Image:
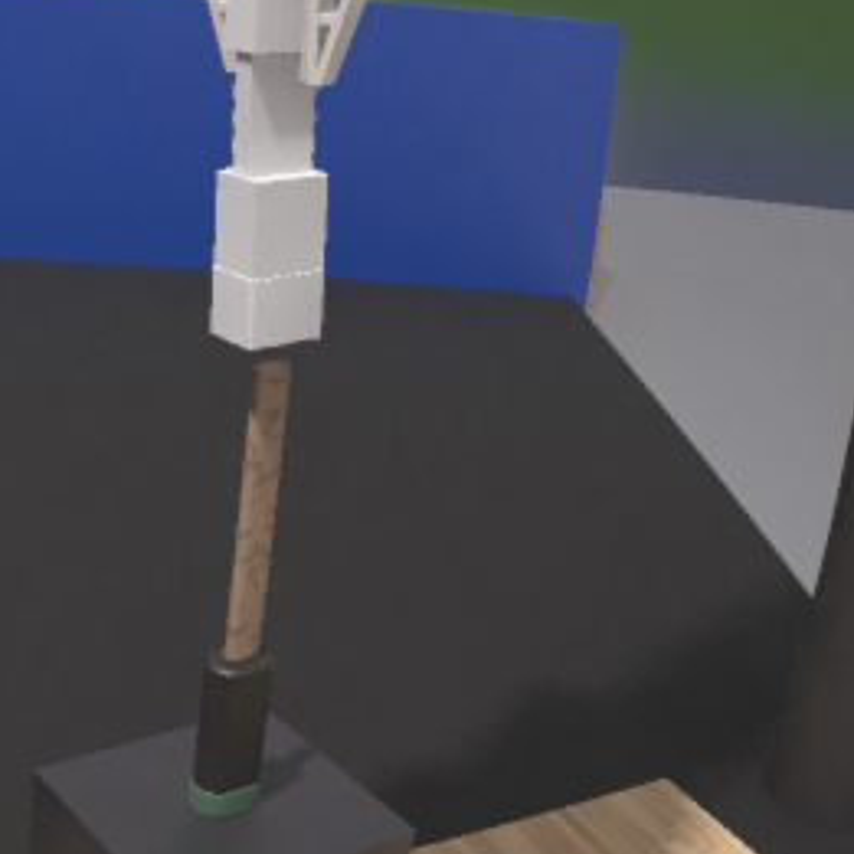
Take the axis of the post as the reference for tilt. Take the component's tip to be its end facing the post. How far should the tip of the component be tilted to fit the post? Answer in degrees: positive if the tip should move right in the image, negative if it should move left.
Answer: -2°
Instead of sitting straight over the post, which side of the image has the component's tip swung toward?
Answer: Right
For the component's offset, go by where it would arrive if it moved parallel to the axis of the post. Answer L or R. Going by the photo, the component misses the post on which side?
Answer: L
